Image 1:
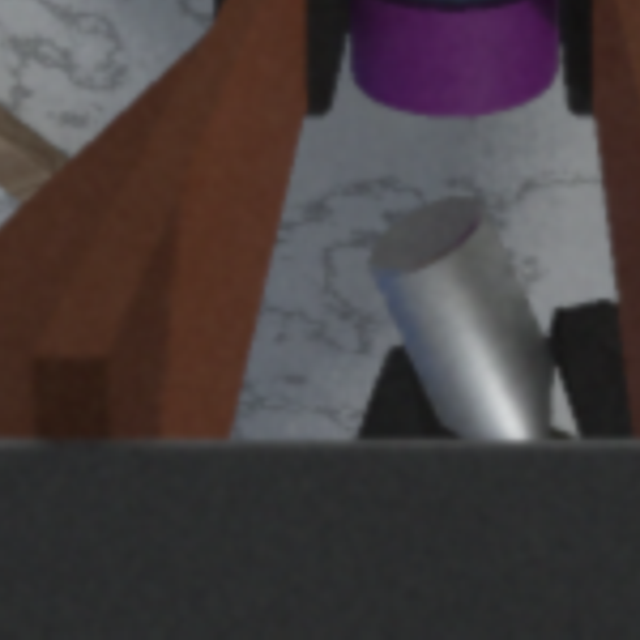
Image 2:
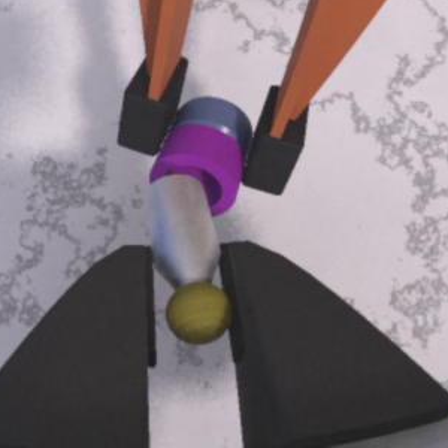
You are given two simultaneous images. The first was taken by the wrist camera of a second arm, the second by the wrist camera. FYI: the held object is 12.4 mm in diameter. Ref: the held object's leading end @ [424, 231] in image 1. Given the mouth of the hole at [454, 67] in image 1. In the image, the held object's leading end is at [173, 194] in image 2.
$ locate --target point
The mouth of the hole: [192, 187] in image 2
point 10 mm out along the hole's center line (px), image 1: [455, 158]
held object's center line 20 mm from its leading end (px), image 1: [509, 413]
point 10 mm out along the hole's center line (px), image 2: [180, 219]
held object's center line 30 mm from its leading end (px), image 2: [200, 319]
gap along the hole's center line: 12.1 mm
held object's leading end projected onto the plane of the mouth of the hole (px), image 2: [189, 155]
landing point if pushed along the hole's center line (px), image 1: [423, 114]

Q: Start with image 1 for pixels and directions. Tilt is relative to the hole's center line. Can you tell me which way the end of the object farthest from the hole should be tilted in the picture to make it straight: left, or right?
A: Left

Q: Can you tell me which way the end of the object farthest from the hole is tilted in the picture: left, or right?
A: Right

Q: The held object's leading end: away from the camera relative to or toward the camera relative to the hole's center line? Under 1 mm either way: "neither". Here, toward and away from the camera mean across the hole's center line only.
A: toward

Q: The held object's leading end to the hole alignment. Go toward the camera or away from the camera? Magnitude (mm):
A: away, 9.6 mm

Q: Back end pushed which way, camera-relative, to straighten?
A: Away from the camera.

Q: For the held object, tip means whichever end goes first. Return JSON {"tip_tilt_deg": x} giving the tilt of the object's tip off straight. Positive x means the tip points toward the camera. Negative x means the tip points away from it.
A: {"tip_tilt_deg": -6}

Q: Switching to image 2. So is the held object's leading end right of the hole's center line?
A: no

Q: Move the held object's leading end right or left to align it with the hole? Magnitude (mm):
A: right, 3.2 mm
